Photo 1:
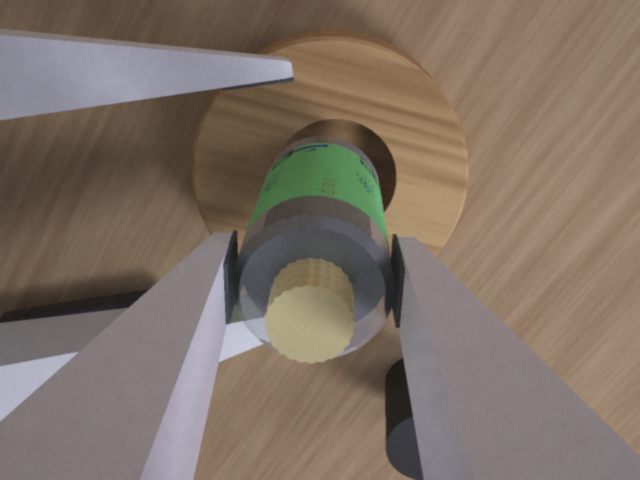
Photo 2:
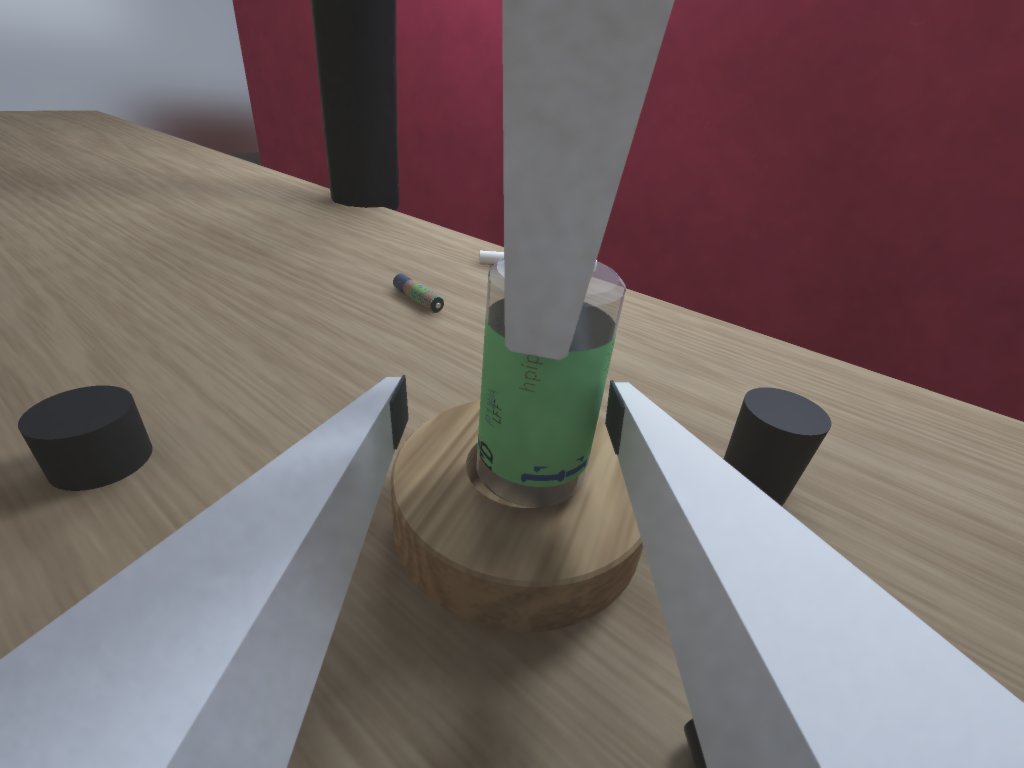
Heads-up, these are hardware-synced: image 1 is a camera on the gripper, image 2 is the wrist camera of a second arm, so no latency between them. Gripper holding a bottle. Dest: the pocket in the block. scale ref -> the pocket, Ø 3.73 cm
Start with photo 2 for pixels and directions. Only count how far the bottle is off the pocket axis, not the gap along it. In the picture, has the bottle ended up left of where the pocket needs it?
No
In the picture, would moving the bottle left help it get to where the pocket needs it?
Yes
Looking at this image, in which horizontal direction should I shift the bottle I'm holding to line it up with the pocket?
To the left.
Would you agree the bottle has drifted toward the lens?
Yes
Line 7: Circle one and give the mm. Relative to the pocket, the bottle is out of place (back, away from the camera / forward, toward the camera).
Forward, toward the camera, 4.0 mm
